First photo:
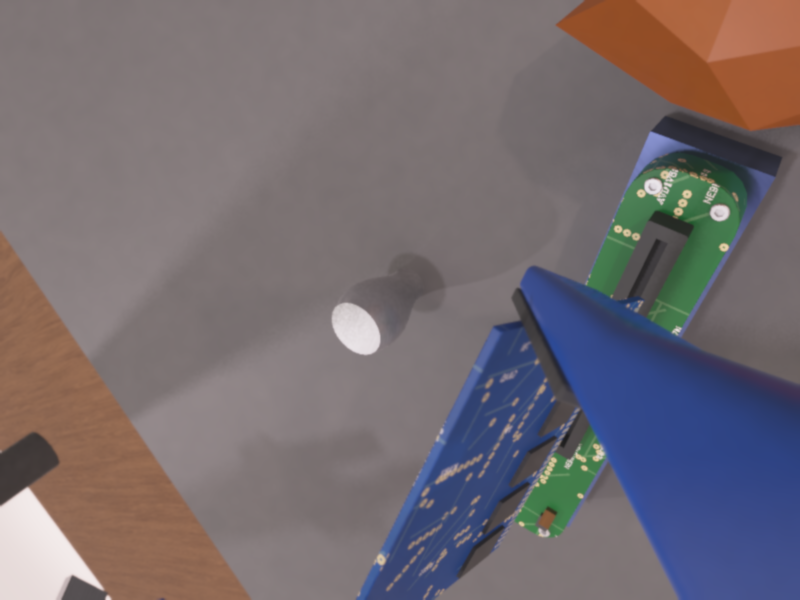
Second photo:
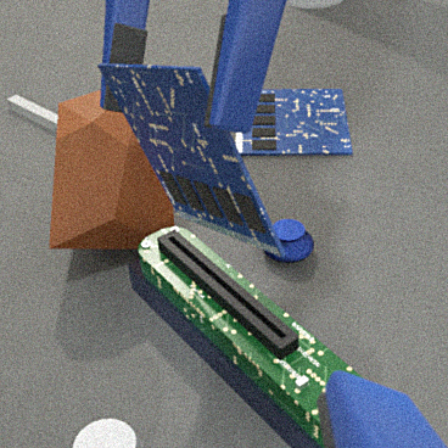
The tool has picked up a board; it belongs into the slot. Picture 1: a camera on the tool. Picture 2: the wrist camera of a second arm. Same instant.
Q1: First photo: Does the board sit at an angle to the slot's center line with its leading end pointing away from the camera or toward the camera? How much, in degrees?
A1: Away, 21°
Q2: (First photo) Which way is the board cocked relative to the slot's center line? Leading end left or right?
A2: Right
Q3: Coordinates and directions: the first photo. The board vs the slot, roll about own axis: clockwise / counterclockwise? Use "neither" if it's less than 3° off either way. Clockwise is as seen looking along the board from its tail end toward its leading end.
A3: neither
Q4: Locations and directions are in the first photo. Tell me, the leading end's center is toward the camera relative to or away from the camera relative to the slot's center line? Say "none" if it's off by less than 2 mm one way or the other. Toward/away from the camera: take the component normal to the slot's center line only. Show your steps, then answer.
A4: The first photo: leading end at (563, 431), slot at (603, 357)
The second photo: leading end at (226, 233), slot at (222, 283)
Let g be the gap along the axis, d the offset away from the first photo's camera, and s the offset to the right in the first photo
s ≈ 0.4 mm
In the first photo it looks 20.7 mm out along the axis: 0.61 g + 0.79 d = 20.7
In the second photo it looks 19.0 mm out along the axis: 0.72 g - 0.58 d + 0.37 s = 19.0
Solving: g = 29.2 mm, d = 3.7 mm
Final answer: Away
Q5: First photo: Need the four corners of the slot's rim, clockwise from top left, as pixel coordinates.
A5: (655, 240), (667, 245), (564, 447), (555, 442)
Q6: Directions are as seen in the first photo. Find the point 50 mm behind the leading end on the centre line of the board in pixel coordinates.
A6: (457, 494)
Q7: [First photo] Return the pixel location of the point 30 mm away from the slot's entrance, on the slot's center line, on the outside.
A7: (565, 423)
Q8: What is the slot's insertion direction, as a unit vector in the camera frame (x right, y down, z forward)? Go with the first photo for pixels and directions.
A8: [0.53, -0.46, 0.71]
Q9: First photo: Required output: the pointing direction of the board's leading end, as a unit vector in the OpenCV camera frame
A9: [0.59, -0.06, 0.80]
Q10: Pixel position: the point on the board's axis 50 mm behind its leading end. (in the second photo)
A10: (168, 118)
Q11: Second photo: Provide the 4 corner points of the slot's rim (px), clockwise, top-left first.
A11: (167, 239), (173, 236), (286, 334), (280, 338)
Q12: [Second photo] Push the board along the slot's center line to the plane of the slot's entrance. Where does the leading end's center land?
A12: (229, 288)
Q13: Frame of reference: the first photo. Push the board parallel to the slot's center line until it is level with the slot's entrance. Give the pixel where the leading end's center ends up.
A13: (599, 367)
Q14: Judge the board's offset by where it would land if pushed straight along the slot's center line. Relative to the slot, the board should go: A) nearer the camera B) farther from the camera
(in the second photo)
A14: B
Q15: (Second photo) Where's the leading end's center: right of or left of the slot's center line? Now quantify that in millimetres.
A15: Right, 2.5 mm
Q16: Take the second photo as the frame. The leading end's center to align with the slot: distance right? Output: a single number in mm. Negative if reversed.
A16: -2.5
